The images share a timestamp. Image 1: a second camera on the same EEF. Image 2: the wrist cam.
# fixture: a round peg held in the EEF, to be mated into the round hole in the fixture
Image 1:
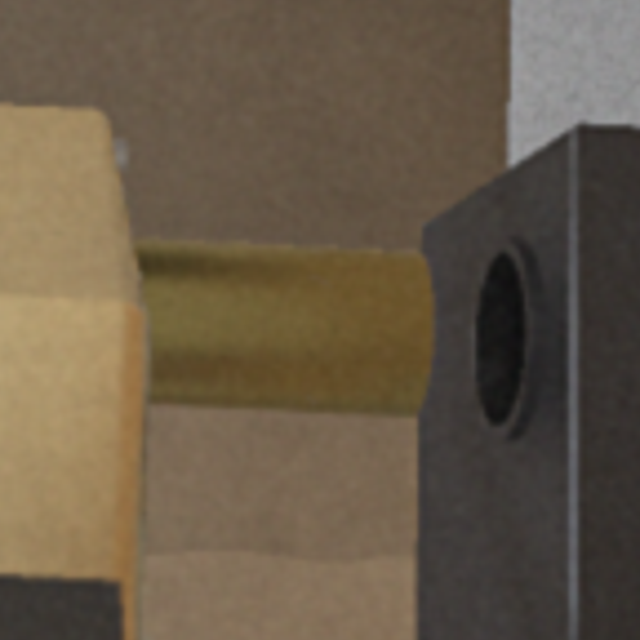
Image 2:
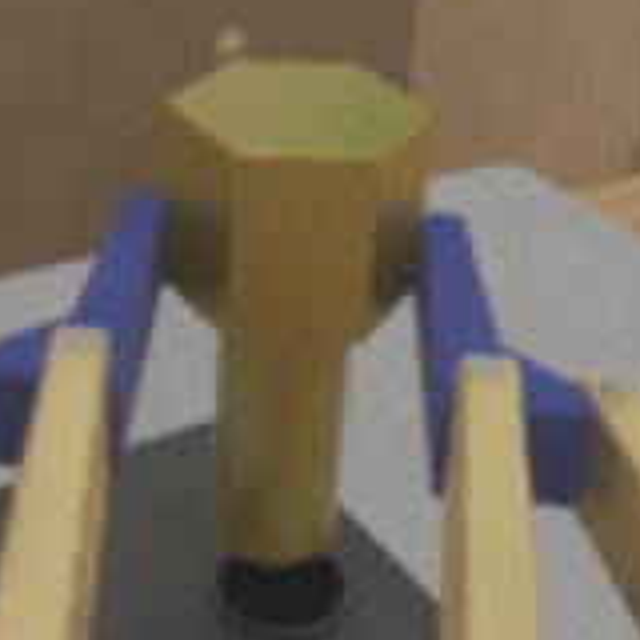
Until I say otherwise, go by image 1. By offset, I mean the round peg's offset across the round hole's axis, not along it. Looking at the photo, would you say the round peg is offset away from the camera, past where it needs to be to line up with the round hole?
Yes
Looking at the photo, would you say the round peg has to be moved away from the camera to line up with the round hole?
No
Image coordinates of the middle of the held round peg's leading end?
(412, 335)
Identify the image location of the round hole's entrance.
(499, 339)
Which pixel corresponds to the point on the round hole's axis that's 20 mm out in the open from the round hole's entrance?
(328, 330)
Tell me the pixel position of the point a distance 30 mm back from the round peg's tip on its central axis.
(163, 322)
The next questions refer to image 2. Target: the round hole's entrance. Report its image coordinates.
(281, 582)
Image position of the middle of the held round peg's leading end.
(272, 520)
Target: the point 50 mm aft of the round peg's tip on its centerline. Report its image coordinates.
(291, 246)
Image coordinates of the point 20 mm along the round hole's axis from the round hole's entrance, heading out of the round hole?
(288, 482)
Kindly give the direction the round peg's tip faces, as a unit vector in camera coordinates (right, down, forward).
[-0.06, 0.89, 0.45]
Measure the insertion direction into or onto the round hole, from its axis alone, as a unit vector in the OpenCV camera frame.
[-0.06, 0.89, 0.45]
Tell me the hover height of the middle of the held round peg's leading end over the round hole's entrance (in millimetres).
9 mm
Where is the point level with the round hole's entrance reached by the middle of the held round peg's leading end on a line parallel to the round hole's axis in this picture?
(268, 564)
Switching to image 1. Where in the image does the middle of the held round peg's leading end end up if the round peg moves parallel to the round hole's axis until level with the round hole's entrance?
(488, 339)
